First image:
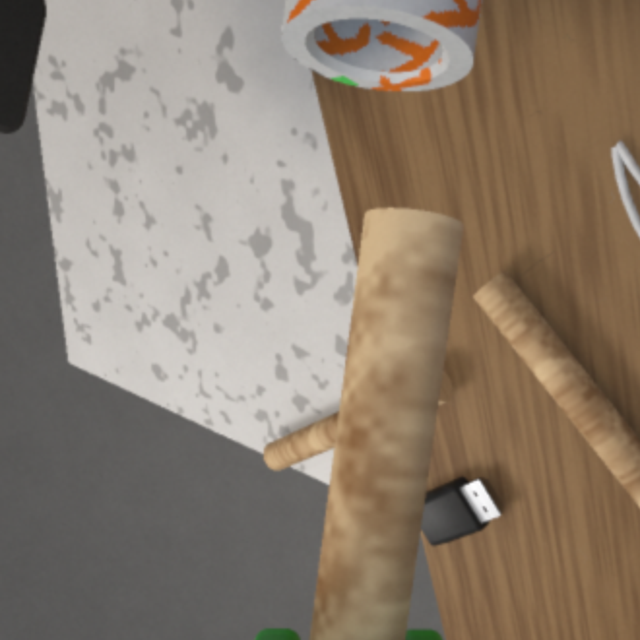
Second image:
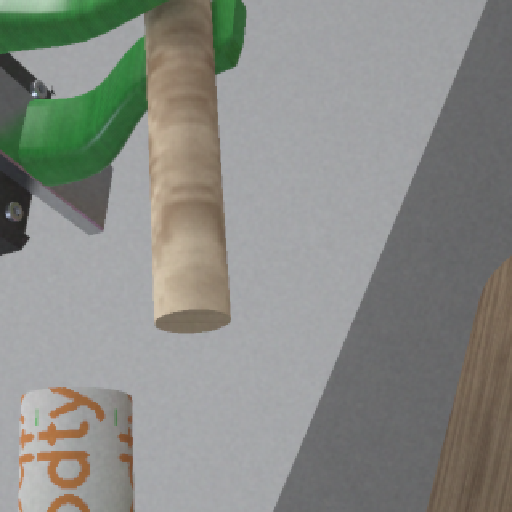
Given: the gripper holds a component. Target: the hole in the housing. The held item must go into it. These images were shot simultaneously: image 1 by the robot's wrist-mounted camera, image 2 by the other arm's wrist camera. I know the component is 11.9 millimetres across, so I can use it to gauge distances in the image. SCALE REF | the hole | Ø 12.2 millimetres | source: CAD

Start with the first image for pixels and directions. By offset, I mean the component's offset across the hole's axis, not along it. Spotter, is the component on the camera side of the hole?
No
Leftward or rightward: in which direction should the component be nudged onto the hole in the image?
Leftward
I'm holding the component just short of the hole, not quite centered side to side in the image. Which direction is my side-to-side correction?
Leftward.
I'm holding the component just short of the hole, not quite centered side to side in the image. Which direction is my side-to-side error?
Rightward.
